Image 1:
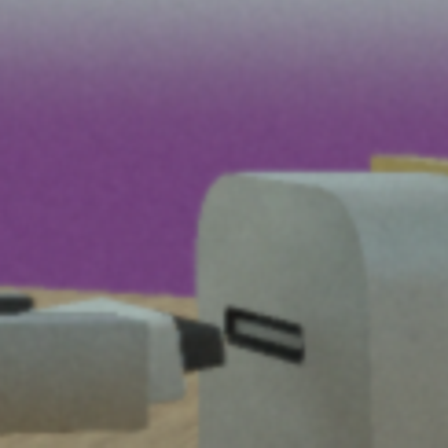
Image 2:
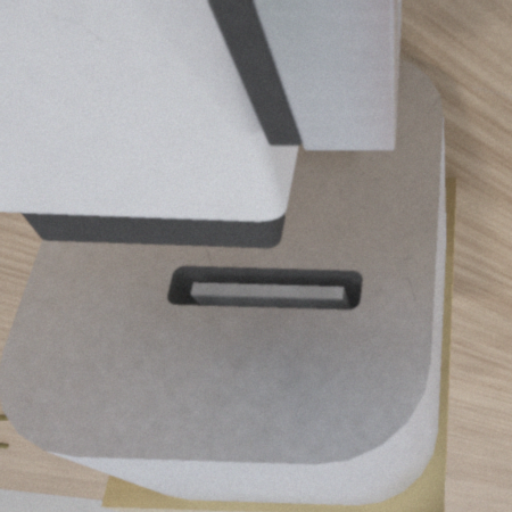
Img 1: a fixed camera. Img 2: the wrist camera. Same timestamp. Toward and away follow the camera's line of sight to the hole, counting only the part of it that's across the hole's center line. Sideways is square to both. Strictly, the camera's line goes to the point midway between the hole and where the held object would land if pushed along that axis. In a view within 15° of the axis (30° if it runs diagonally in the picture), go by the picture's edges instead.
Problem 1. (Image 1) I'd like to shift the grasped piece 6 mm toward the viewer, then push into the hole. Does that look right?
No. That move goes the wrong way. Tilt the grasped piece's tail end 8° toward the top of the picture and 4° toward the viewer, pivoting on its tip. Shift the grasped piece 6 mm away from the viewer. Then slide it straight in.
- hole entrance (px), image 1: (263, 334)
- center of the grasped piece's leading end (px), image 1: (190, 337)
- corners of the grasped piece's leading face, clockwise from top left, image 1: (155, 309), (221, 325), (228, 366), (161, 347)
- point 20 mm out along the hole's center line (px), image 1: (130, 339)
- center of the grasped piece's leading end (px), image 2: (166, 226)
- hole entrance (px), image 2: (265, 287)
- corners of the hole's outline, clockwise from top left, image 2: (174, 265), (363, 270), (359, 310), (164, 304)
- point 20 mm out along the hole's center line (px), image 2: (201, 181)
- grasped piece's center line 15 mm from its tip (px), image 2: (98, 93)
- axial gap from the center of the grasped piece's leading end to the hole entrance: 14 mm
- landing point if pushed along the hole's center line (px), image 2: (216, 292)
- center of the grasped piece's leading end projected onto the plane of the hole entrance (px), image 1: (282, 333)
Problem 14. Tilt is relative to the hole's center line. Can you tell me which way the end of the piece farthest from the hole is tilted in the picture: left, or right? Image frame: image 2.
Right
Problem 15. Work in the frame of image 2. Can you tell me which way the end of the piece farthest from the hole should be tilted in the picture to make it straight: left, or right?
Left
